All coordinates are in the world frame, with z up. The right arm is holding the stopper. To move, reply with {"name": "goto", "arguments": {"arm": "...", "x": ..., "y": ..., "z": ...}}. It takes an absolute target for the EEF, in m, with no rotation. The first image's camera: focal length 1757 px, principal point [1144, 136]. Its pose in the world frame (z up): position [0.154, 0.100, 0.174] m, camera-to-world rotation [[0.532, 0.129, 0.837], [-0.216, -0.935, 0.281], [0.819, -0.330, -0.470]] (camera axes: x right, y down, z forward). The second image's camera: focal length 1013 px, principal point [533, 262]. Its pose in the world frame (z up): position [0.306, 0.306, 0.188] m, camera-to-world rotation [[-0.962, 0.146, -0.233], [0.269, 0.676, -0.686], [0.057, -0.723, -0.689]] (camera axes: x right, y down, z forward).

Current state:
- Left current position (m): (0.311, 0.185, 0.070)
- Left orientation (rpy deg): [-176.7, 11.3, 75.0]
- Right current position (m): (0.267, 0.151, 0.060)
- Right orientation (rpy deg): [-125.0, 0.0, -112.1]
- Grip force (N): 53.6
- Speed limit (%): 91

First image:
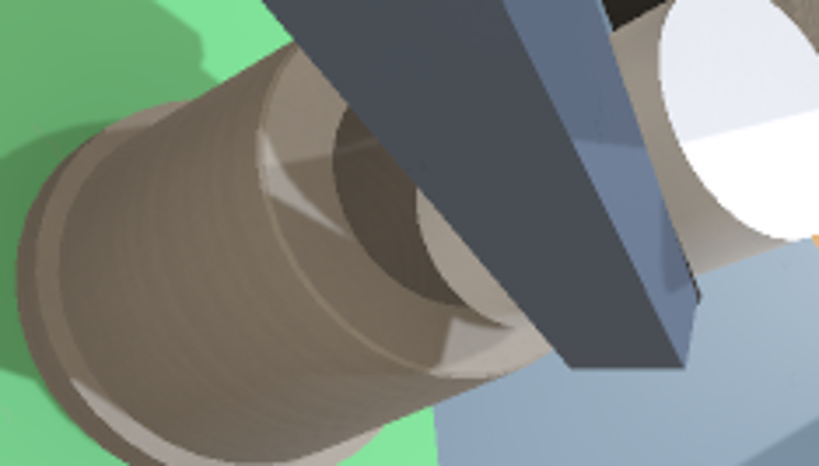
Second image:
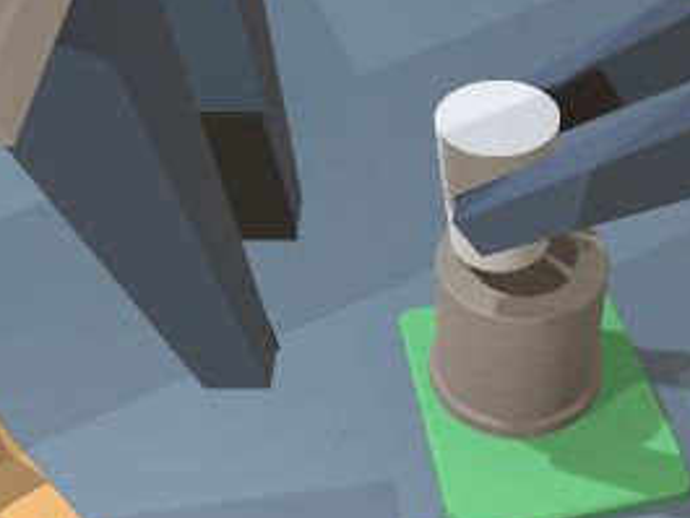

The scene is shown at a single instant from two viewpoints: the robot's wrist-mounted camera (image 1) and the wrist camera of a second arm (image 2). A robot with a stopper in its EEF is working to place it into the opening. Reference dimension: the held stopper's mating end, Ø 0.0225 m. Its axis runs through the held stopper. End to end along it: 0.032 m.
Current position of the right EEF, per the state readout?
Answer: (0.267, 0.151, 0.060)

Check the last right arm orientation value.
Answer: [-125.0, 0.0, -112.1]

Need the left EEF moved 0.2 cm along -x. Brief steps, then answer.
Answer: Now at (0.311, 0.185, 0.070)
Move by (-0.002, 0.000, 0.000)
x: 0.311 - 0.002 = 0.309
y: 0.185 + 0.000 = 0.185
z: 0.070 + 0.000 = 0.070
Answer: {"name": "goto", "arguments": {"arm": "left", "x": 0.309, "y": 0.185, "z": 0.070}}

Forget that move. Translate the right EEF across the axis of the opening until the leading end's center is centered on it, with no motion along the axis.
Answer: {"name": "goto", "arguments": {"arm": "right", "x": 0.263, "y": 0.155, "z": 0.060}}
